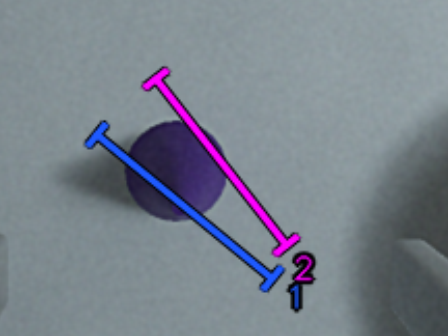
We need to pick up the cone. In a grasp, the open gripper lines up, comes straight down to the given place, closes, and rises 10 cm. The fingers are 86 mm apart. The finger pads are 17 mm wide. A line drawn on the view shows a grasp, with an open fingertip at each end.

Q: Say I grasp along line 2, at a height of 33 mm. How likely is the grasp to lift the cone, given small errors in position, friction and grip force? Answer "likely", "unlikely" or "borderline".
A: unlikely
